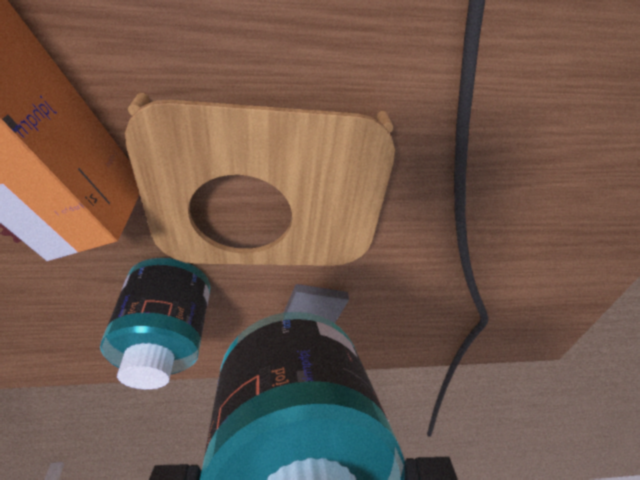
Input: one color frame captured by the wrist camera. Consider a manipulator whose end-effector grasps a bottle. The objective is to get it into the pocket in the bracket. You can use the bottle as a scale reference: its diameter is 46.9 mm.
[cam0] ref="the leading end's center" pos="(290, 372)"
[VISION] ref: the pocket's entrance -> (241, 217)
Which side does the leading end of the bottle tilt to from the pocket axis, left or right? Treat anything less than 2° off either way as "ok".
ok
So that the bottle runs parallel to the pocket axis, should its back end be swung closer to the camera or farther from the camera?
farther
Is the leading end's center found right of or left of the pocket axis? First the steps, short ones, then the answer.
Leading end at (290, 372), pocket at (241, 217)
Gap along the axis ≈ 76.8 mm
Pushed straight in, it lands at (288, 225)
Its miss has a component of 47.2 px right
Scale that way ≈ 2.09 px/mm
Offset = 47.2 / 2.09 = 22.6 mm
Answer: right
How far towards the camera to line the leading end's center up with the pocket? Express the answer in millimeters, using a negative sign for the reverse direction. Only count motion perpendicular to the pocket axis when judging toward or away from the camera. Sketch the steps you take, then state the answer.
Leading end at (290, 372), pocket at (241, 217)
Gap along the axis ≈ 76.8 mm
Pushed straight in, it lands at (288, 225)
Its miss has a component of 5.2 px farther from the camera
Scale that way ≈ 1.57 px/mm
Offset = 5.2 / 1.57 = 3.3 mm
Answer: 3.3
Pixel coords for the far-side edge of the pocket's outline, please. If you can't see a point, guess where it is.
(241, 253)
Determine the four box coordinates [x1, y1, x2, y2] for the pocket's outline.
[188, 174, 292, 253]
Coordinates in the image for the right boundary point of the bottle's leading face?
(351, 371)
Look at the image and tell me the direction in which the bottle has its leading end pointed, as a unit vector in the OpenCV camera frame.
[-0.17, -0.25, 0.95]
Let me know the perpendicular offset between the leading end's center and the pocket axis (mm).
22.8 mm
